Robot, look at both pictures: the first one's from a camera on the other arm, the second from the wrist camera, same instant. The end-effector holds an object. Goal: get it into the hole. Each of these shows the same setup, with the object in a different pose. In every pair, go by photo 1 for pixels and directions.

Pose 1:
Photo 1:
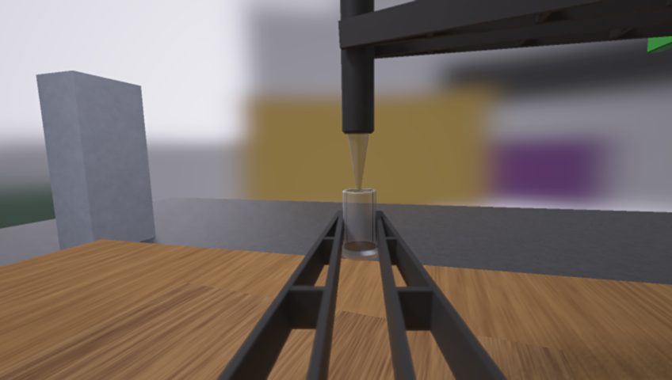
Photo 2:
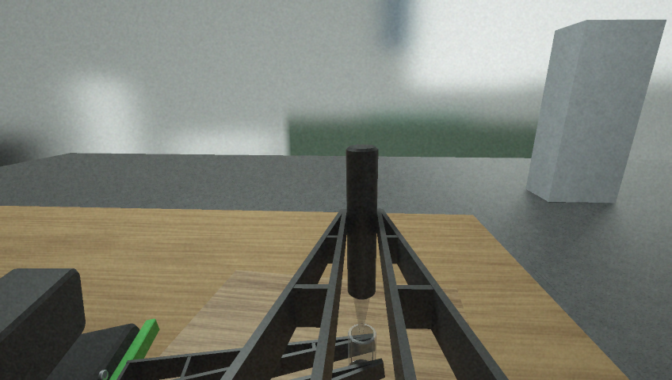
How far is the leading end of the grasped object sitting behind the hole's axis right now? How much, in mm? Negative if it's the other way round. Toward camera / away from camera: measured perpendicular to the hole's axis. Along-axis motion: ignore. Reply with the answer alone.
-0.4
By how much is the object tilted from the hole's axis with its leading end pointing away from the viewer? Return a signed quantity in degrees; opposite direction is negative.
0
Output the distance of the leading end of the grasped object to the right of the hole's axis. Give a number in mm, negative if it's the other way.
-0.3
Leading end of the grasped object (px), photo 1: (358, 190)
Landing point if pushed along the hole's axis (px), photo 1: (358, 190)
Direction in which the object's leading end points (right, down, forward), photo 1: [0.01, 0.99, 0.15]
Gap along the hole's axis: 0.2 mm

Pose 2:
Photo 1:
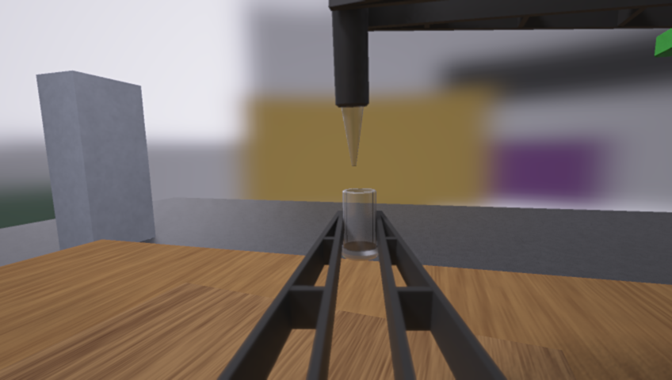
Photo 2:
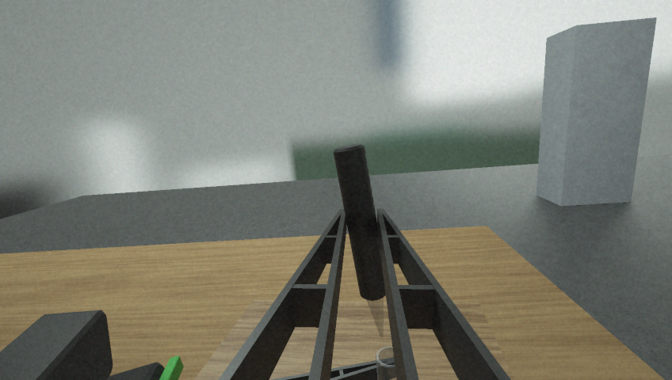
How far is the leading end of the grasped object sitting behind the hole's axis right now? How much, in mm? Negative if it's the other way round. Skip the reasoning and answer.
-2.6
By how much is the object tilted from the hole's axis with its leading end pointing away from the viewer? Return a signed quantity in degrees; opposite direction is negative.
5
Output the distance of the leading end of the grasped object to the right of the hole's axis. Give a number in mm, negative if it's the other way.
-2.0
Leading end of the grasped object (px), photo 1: (354, 166)
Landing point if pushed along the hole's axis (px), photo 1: (354, 191)
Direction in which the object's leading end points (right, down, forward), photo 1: [0.03, 0.97, 0.22]
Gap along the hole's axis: 9.6 mm

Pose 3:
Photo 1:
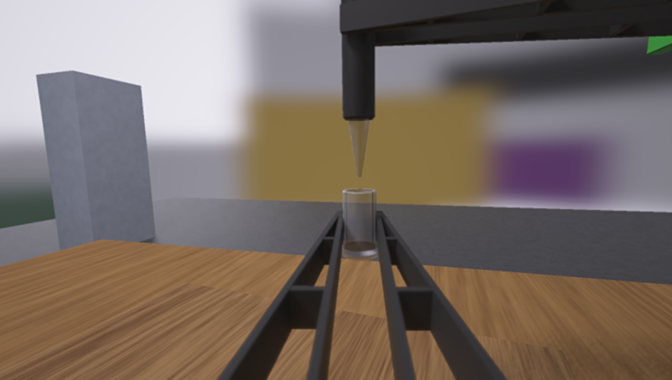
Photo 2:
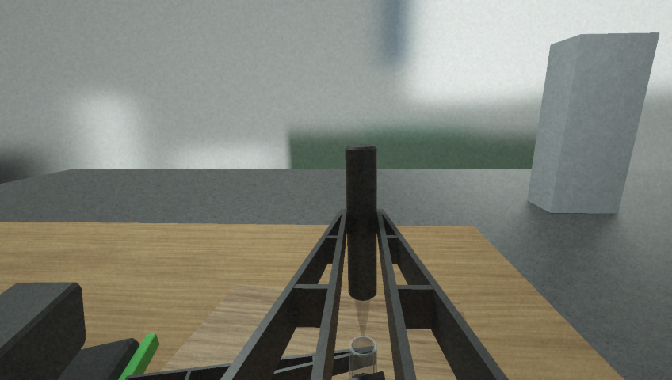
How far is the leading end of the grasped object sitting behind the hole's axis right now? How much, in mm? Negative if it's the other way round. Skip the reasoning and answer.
0.0
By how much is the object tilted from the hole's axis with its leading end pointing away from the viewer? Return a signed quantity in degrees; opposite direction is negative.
0
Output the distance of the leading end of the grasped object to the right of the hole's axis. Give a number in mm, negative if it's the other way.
0.0
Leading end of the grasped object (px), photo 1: (359, 176)
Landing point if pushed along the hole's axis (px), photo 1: (359, 190)
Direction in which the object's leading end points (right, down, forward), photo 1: [0.01, 0.99, 0.15]
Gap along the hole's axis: 5.2 mm
